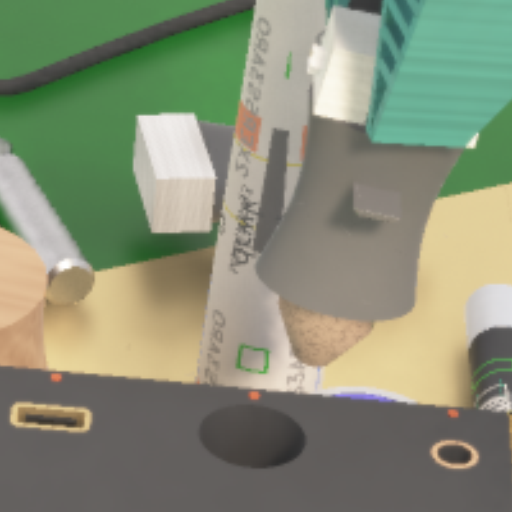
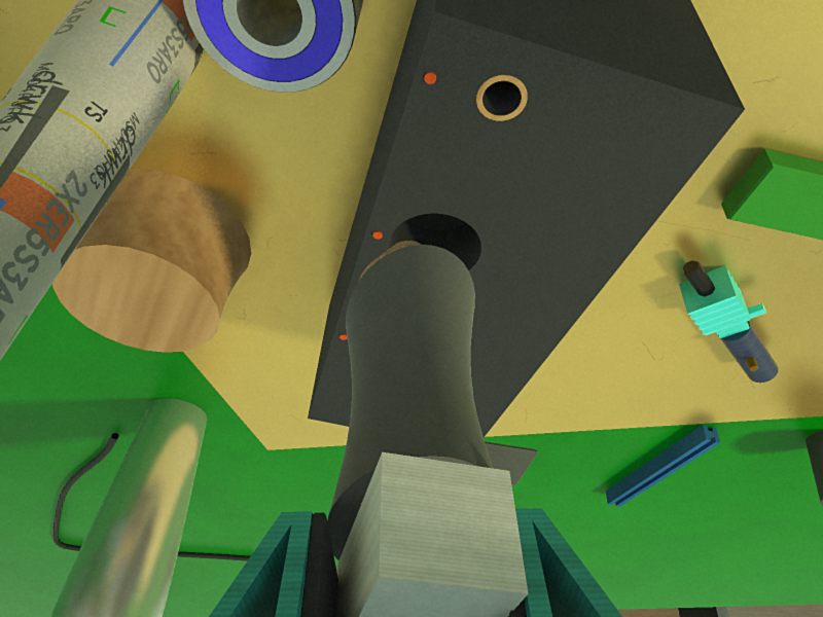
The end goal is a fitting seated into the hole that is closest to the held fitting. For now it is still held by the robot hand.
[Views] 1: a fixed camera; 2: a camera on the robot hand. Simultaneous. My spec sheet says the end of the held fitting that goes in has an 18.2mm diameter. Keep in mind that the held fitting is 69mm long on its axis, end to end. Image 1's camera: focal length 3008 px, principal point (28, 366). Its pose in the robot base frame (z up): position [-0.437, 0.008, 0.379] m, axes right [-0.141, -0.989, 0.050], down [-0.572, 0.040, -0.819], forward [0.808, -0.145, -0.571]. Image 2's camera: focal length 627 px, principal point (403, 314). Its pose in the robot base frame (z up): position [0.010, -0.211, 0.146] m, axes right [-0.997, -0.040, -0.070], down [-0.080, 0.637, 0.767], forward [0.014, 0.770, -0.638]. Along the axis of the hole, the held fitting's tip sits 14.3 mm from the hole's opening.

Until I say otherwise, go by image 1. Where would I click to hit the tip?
(312, 354)
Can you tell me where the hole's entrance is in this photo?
(252, 435)
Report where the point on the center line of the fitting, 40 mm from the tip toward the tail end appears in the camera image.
(369, 181)
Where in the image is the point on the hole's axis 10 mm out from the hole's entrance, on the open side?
(257, 392)
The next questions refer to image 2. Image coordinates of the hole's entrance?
(435, 248)
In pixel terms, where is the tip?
(408, 256)
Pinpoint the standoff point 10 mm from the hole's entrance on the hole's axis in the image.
(433, 282)
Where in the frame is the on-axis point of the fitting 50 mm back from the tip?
(412, 487)
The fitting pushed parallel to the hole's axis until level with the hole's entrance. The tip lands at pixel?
(412, 207)
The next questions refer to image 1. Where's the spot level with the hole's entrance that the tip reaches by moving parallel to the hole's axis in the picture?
(304, 416)
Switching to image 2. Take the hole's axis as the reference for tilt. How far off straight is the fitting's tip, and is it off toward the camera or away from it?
8.1°, away from the camera
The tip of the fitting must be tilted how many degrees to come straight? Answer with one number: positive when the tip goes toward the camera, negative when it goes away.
+8.1°
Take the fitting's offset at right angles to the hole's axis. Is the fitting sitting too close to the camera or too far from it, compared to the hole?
Too close
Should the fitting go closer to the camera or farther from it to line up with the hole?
Farther
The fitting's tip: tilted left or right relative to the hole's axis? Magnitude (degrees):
Left, 4.1°
